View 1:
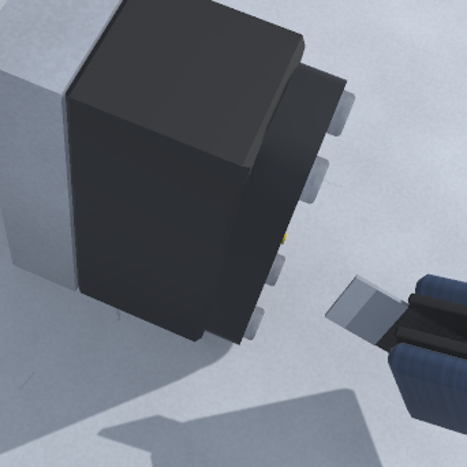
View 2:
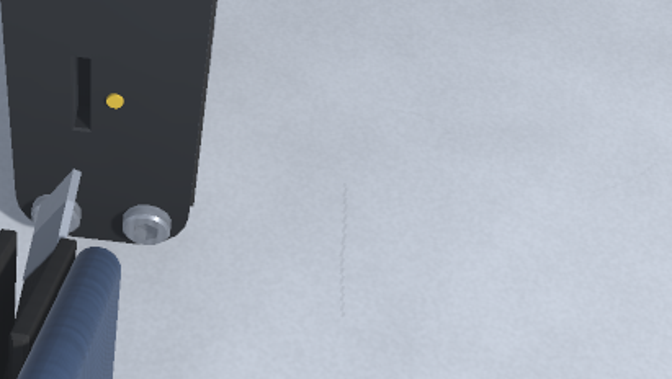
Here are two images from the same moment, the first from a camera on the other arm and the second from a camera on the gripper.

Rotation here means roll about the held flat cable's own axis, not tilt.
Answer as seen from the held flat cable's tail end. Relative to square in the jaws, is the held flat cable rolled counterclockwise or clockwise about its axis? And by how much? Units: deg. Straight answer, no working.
27 degrees clockwise
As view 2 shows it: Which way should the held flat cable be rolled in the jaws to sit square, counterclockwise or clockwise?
Counterclockwise
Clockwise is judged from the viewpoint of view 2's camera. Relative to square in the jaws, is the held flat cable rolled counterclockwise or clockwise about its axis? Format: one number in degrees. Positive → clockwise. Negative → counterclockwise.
27
